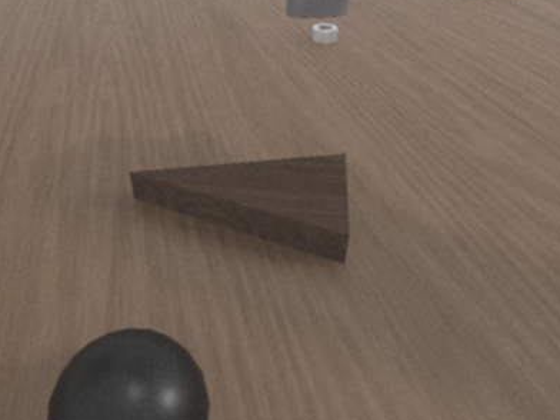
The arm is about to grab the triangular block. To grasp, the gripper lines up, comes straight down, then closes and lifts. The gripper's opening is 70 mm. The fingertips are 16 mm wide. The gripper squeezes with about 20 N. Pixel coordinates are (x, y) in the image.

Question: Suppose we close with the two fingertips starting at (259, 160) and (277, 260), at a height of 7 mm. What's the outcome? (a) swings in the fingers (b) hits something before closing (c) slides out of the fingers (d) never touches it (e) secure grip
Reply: e
